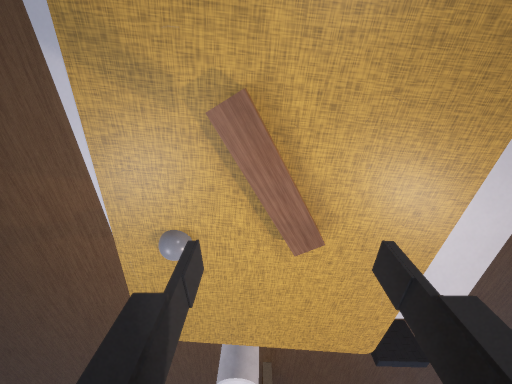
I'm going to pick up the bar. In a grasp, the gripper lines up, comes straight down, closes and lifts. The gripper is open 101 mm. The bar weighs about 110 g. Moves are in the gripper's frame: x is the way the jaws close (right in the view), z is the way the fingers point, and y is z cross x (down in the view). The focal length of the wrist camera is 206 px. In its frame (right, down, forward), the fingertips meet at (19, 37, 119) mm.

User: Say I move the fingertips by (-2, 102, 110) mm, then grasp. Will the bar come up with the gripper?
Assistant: No

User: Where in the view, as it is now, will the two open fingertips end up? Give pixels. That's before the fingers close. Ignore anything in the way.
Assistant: (232, 252) and (311, 252)

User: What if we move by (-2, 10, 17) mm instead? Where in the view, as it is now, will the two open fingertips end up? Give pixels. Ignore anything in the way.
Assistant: (206, 248) and (356, 248)

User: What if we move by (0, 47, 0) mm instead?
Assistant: (210, 306) and (358, 307)
